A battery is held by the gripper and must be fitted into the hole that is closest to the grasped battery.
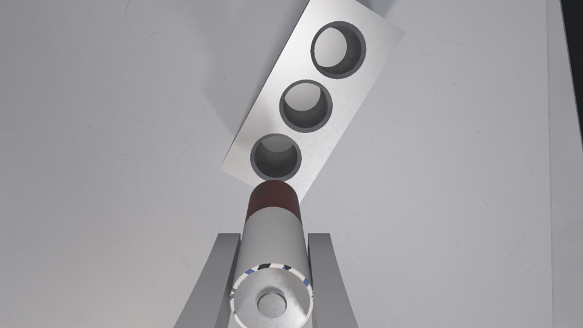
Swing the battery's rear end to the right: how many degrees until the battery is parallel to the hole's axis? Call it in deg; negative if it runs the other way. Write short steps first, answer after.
Tip at [273, 203]
50 mm back along its center line: [272, 268]
If it were straight, that would be at [268, 280]
The difference has a component of 3.3 px to the right
At about 3.96 px/mm, that's 3.3 / 3.96 = 0.8 mm
Its rear end leans asin(0.8 / 50) = 1° that way, so its tip points to the left
So: -1
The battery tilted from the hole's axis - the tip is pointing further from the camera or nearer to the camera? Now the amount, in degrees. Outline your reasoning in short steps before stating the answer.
Tip at [273, 203]
50 mm back along its center line: [272, 268]
If it were straight, that would be at [268, 280]
The difference has a component of 11.6 px nearer to the camera
At about 3.45 px/mm, that's 11.6 / 3.45 = 3.4 mm
Its rear end leans asin(3.4 / 50) = 4° that way, so its tip points further from the camera
So: Further, 4°
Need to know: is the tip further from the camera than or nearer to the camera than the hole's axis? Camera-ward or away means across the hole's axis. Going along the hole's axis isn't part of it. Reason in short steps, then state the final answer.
Tip at [273, 203], hole at [275, 158]
Gap along the axis ≈ 37.2 mm
Pushed straight in, it lands at [276, 171]
Its miss has a component of 12.7 px further from the camera
Scale that way ≈ 2.1 px/mm
Offset = 12.7 / 2.1 = 6.0 mm
So: Further
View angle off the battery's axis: 19°
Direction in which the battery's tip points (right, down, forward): [-0.03, -0.24, 0.97]
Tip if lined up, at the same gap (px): [273, 187]
